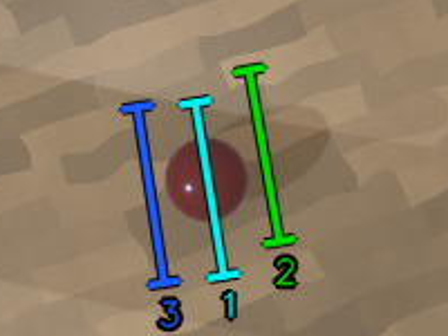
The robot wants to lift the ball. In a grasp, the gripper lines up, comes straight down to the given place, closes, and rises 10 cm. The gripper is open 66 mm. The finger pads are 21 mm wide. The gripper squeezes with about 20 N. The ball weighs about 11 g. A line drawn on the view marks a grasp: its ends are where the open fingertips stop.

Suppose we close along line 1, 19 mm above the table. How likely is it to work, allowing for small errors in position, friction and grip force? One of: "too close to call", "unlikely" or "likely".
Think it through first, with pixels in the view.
Open fingertips: (195, 102) and (223, 275)
Way in: clear.
The fingers overlap it by 14 mm from their tips.
Width at the pads: 31 mm
Once gripped, the pads press on it about 10° from head-on.
Weight: about 11 g
Center of mass: (206, 179), 0 mm horizontally from the middle of where it's gripped
The pads can hold that.
Answer: likely
